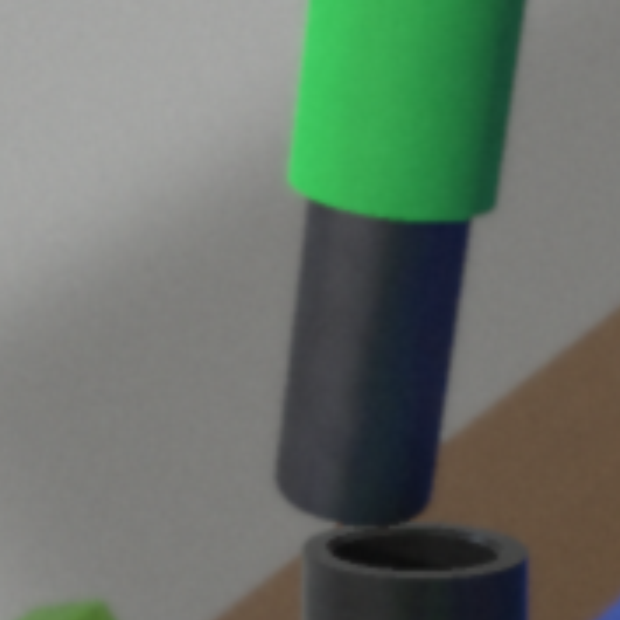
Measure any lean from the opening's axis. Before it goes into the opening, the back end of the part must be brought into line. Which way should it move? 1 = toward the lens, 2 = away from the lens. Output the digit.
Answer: 2
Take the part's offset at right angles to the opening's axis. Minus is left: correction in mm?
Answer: 3.7 mm
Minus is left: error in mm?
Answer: -3.7 mm
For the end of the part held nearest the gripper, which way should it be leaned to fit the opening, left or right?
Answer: left
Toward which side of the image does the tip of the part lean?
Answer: Left
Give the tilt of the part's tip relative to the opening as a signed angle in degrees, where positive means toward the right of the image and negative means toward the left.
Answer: -7°
